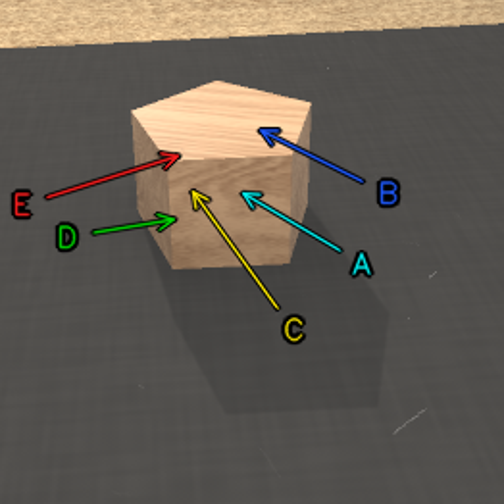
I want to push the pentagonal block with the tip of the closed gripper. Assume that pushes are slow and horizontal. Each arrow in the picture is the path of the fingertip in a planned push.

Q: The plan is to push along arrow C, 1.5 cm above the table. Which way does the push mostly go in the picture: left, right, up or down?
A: up

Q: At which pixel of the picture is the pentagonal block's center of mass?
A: (224, 172)

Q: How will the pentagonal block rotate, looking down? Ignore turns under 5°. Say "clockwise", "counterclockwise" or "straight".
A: clockwise
